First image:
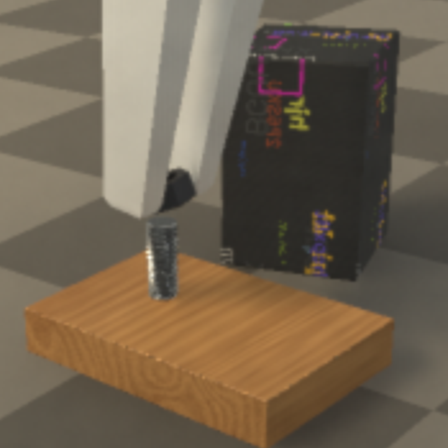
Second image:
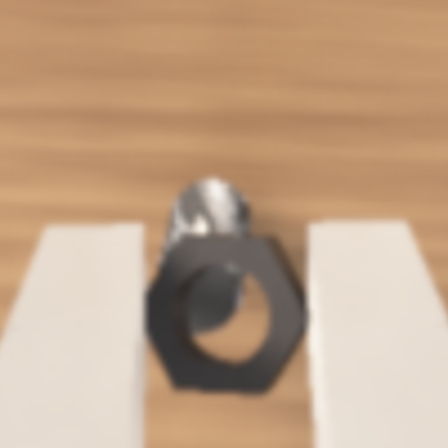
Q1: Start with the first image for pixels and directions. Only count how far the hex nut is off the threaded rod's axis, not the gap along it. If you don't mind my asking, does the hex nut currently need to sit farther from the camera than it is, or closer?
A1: closer
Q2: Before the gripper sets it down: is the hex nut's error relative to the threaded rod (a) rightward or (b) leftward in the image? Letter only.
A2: a
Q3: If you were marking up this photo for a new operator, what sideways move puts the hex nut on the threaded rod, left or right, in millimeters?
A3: Left, 2 mm
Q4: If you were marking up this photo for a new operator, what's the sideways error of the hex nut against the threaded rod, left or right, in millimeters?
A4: Right, 2 mm
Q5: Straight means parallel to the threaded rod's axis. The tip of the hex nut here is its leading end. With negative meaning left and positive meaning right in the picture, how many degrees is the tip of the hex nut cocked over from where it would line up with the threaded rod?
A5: 17°
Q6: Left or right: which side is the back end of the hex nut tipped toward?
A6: Left
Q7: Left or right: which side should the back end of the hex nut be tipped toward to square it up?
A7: Right
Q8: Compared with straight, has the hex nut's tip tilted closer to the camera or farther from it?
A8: Closer to the camera.
